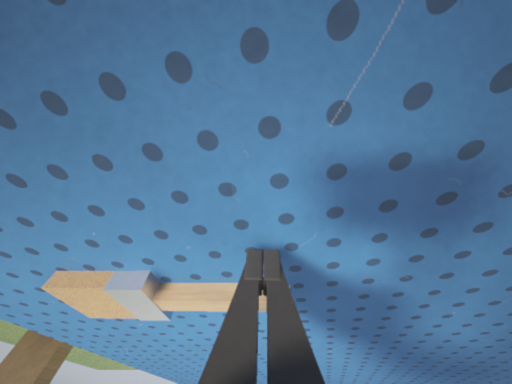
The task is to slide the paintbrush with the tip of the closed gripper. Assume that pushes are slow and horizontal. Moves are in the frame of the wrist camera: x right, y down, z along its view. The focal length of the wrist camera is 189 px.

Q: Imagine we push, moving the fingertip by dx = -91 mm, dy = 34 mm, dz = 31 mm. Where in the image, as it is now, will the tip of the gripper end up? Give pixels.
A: [135, 290]

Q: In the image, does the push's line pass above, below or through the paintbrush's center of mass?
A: Above it

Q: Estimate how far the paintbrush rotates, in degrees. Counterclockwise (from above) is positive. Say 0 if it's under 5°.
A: 8
